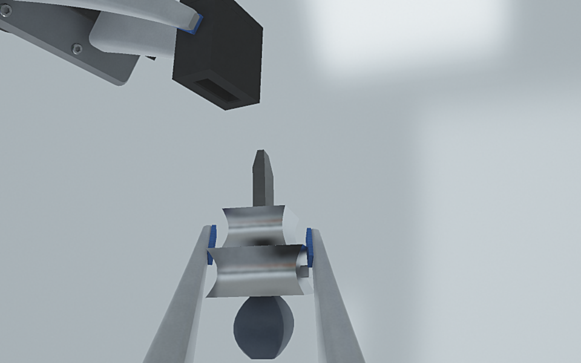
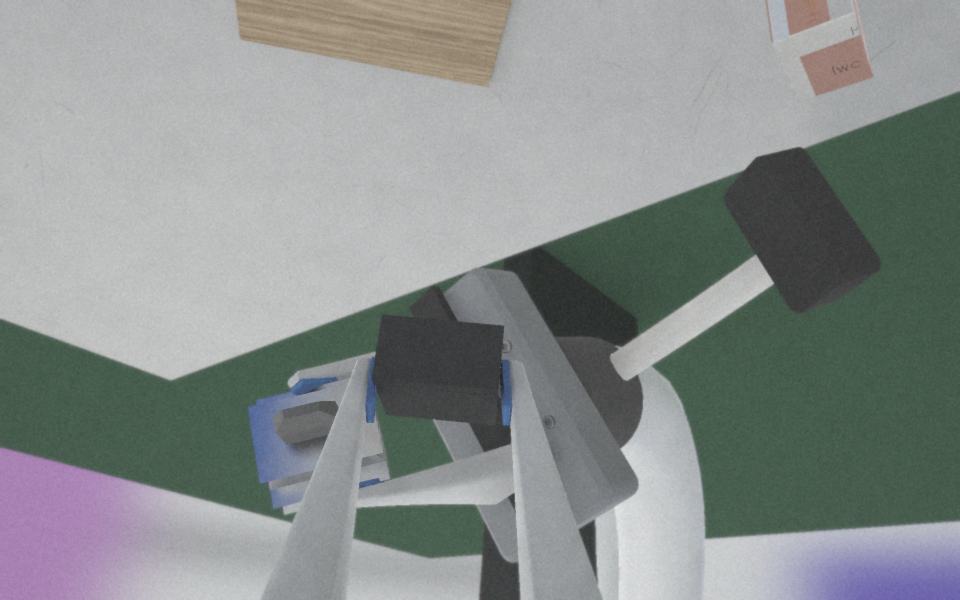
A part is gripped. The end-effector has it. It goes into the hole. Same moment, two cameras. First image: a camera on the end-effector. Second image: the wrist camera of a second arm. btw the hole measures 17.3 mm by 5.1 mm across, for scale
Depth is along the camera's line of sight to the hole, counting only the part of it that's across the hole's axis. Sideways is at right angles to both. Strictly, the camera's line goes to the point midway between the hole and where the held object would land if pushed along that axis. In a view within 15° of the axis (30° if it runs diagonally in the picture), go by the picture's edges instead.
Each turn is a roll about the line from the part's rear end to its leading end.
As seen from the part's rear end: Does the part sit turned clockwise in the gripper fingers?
No

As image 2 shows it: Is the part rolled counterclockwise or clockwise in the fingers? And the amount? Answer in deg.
Clockwise, 13°
